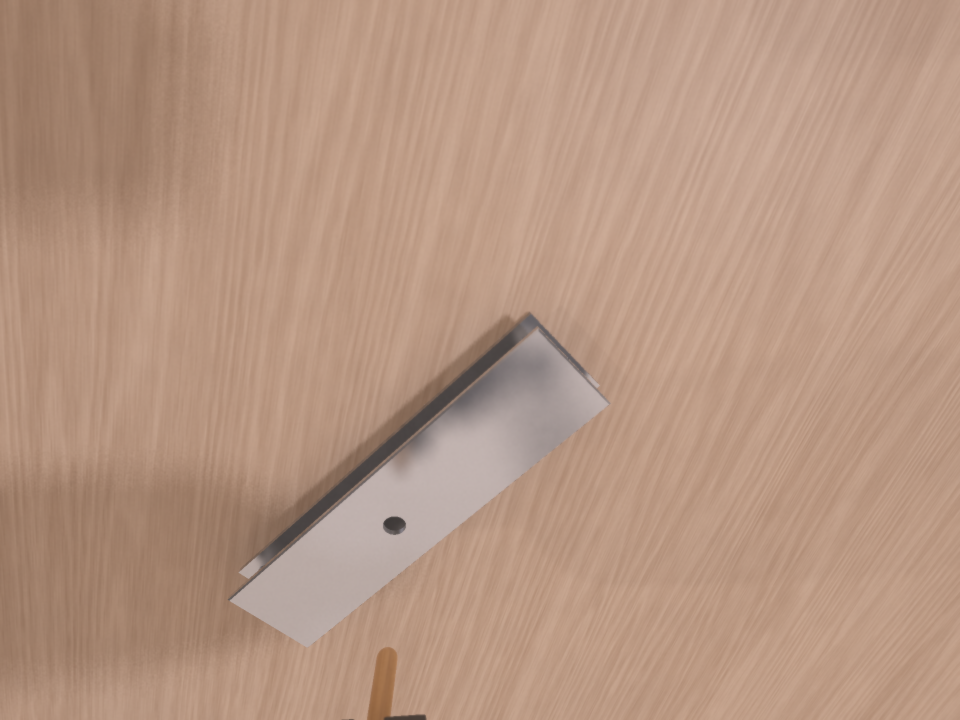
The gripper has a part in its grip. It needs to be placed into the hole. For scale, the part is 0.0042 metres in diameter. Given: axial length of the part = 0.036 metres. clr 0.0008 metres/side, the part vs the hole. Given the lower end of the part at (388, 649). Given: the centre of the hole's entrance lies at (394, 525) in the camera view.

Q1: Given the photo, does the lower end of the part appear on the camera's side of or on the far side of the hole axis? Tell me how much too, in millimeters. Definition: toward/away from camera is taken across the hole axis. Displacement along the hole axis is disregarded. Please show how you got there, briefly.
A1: Tip at (388, 649), hole at (394, 525)
Gap along the axis ≈ 31.3 mm
Pushed straight in, it lands at (395, 543)
Its miss has a component of 17.7 px away from the camera
Scale that way ≈ 3.15 px/mm
Offset = 17.7 / 3.15 = 5.6 mm
Final answer: Far side, 5.6 mm

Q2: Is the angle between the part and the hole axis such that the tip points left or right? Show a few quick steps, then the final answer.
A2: Tip at (388, 649)
10 mm back along its center line: (381, 695)
If it were straight, that would be at (385, 695)
The difference has a component of 3.3 px left
At about 5.37 px/mm, that's 3.3 / 5.37 = 0.6 mm
Its rear end leans asin(0.6 / 10) = 3° that way, so its tip points right
Final answer: Right

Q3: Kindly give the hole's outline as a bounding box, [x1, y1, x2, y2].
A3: [382, 516, 406, 534]

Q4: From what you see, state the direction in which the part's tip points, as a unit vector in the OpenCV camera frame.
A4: [-0.03, -0.40, 0.91]

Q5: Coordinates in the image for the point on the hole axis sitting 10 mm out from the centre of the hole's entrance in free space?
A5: (392, 554)
